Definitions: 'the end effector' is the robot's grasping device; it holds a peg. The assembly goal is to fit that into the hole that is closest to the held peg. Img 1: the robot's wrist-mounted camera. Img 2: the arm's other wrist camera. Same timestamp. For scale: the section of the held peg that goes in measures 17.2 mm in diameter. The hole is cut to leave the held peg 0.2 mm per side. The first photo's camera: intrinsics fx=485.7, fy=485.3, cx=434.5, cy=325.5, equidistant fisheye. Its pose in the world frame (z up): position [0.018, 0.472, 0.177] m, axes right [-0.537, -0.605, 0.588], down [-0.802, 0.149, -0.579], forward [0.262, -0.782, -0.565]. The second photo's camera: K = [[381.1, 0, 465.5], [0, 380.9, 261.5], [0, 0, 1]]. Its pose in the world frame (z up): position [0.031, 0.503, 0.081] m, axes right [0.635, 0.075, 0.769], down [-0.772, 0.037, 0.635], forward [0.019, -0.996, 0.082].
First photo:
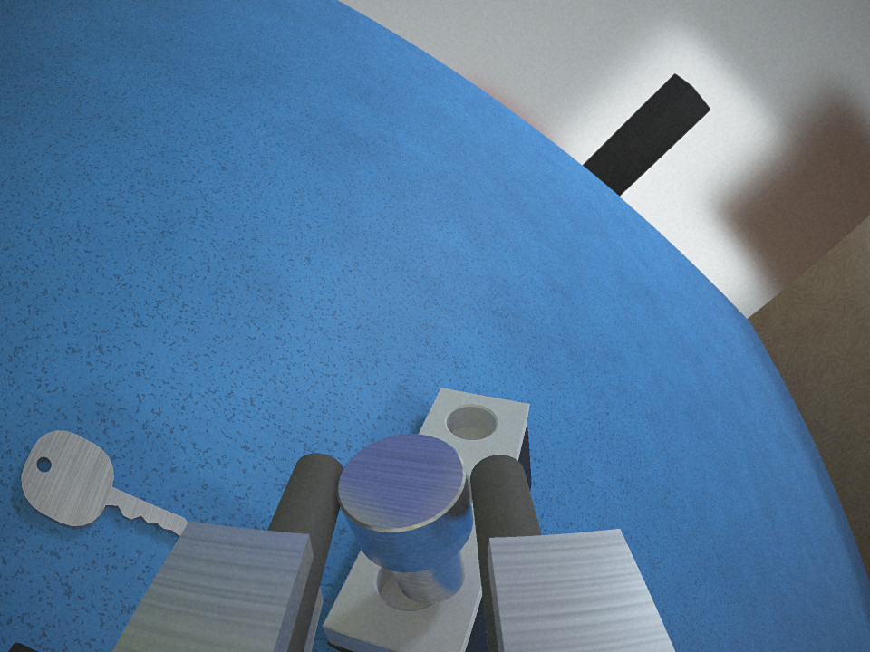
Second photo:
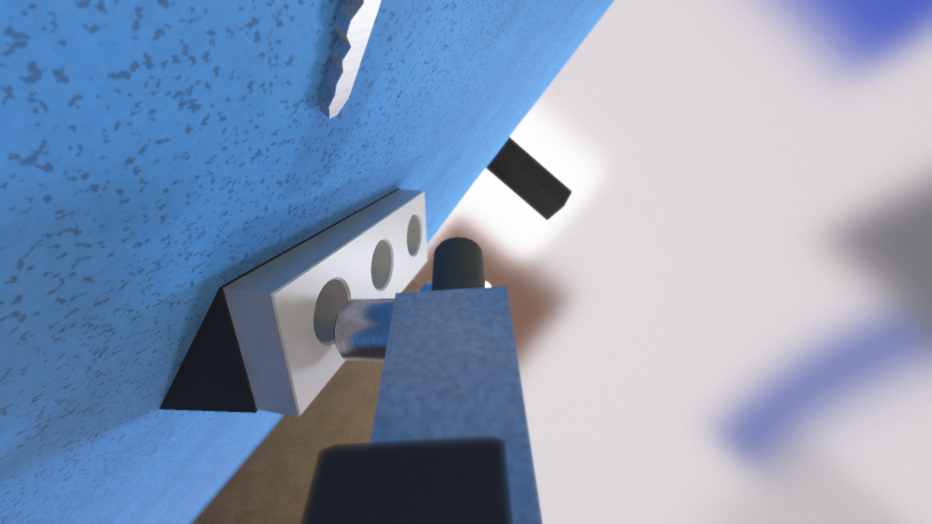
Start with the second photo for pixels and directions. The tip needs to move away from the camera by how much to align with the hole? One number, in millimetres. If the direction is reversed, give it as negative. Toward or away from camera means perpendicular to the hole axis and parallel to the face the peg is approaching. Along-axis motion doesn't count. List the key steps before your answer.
The second photo: tip at (348, 329), hole at (333, 311)
The first photo: tip at (432, 578), hole at (409, 579)
Let g be the gap along the axis, d the offset away from the second photo's camera, and s the offset downward in the second photo
s ≈ 4.5 mm
In the second photo it looks 4.7 mm out along the axis: 0.87 g + 0.5 d - 0.01 s = 4.7
In the first photo it looks 5.7 mm across the axis (right is positive): 0.85 d + 0.53 s = 5.7
Solving: g = 3.2 mm, d = 3.9 mm
Answer: -3.9

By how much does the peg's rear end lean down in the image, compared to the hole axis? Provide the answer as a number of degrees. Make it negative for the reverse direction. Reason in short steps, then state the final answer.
Tip at (348, 329)
10 mm back along its center line: (379, 329)
If it were straight, that would be at (381, 333)
The difference has a component of 3.8 px up in the image
At about 3.7 px/mm, that's 3.8 / 3.7 = 1.0 mm
Its rear end leans asin(1.0 / 10) = 6° that way, so its tip points down in the image
Answer: -6

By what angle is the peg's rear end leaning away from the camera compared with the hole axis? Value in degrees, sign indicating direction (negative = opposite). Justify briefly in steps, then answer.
Tip at (348, 329)
10 mm back along its center line: (379, 329)
If it were straight, that would be at (381, 333)
The difference has a component of 1.6 px closer to the camera
At about 1.44 px/mm, that's 1.6 / 1.44 = 1.1 mm
Its rear end leans asin(1.1 / 10) = 6° that way, so its tip points farther from the camera
Answer: -6
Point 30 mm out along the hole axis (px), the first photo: (404, 514)
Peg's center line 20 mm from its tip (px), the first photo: (418, 535)
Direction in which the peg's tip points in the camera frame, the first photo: [0.15, 0.85, 0.50]
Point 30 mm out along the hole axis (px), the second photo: (438, 324)
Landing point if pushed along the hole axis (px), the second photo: (337, 328)
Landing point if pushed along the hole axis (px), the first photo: (432, 583)
